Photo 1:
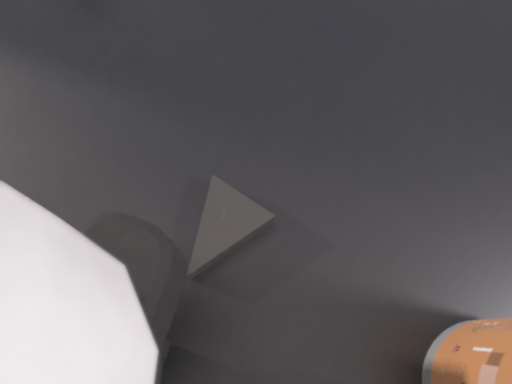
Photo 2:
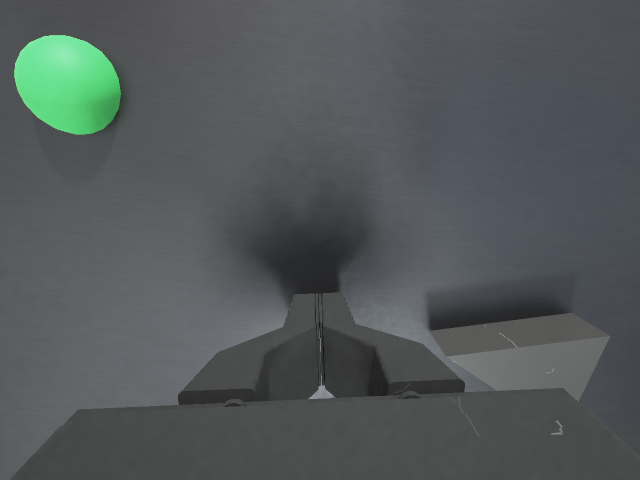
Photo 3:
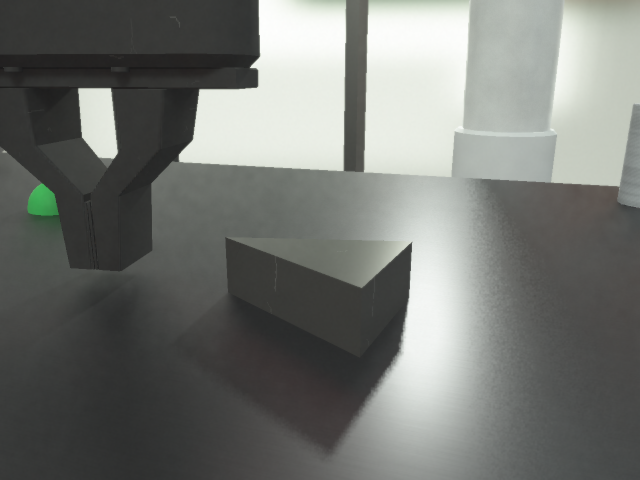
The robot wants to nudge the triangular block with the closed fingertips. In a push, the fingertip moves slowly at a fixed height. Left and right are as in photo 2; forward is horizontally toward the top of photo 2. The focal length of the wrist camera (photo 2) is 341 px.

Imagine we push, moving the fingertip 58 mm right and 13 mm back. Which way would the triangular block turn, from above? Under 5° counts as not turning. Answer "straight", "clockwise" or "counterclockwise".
straight

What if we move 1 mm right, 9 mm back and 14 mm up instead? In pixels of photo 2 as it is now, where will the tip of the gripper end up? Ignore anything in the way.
(321, 363)

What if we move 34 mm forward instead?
(319, 234)

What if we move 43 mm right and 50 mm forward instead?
(441, 190)

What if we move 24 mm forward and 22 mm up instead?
(320, 281)
